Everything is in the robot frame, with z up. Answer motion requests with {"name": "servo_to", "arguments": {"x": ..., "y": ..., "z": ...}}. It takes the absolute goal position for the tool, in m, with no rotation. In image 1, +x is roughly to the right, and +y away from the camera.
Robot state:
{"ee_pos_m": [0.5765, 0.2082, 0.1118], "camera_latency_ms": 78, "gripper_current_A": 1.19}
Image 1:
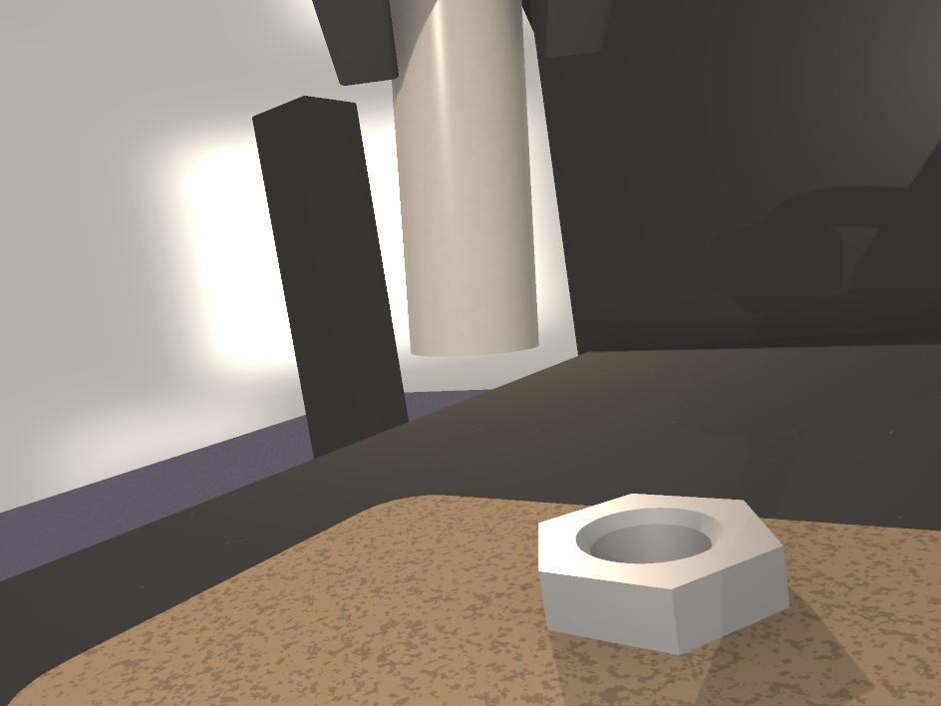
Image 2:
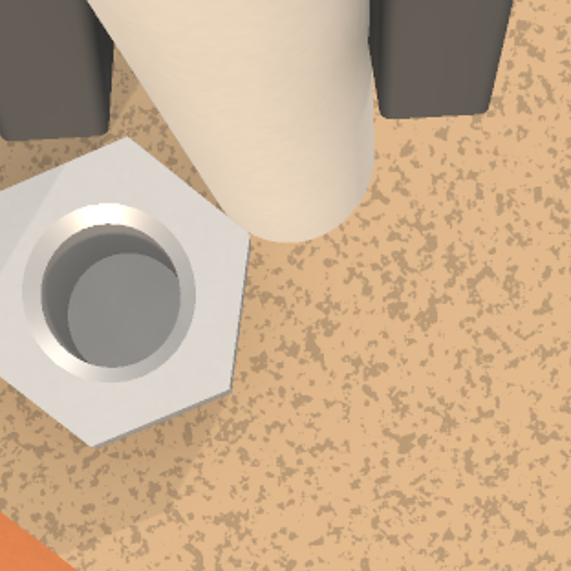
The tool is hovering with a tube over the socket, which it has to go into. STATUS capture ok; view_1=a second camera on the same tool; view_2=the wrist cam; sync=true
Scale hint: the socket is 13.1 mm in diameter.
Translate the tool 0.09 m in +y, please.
{"name": "servo_to", "arguments": {"x": 0.5765, "y": 0.2982, "z": 0.1118}}
